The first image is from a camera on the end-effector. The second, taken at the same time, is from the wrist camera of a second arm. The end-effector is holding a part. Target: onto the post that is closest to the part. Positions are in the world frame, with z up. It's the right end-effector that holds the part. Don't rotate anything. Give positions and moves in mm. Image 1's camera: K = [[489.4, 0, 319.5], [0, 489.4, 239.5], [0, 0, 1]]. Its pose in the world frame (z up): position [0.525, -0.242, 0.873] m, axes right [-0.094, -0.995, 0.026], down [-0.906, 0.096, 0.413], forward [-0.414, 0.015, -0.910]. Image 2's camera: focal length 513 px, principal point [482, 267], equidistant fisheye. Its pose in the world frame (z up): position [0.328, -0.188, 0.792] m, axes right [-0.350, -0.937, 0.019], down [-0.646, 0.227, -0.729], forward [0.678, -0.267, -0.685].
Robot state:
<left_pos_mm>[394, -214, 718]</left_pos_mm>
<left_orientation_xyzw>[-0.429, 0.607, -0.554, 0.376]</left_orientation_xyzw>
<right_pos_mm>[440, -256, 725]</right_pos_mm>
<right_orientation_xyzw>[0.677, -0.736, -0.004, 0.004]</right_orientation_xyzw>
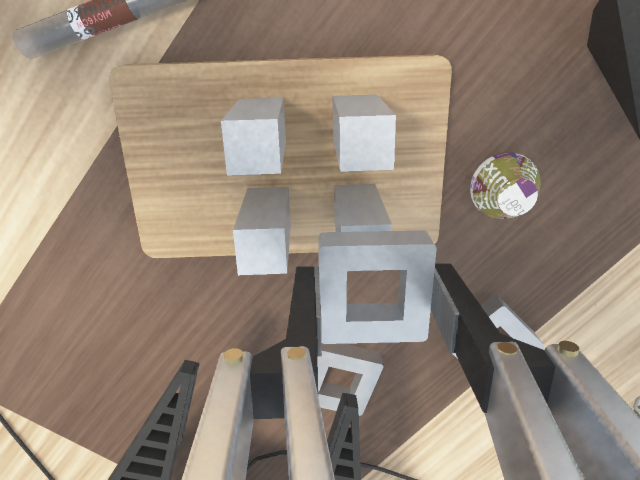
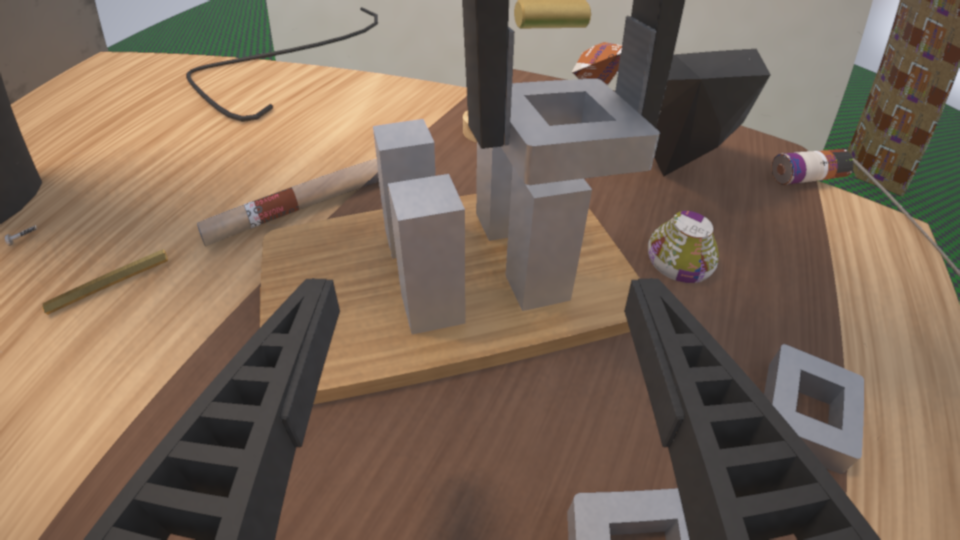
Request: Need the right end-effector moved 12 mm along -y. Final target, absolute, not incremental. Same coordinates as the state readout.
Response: [440, -268, 725]
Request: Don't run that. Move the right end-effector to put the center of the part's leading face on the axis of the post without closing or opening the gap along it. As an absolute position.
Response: [445, -256, 725]
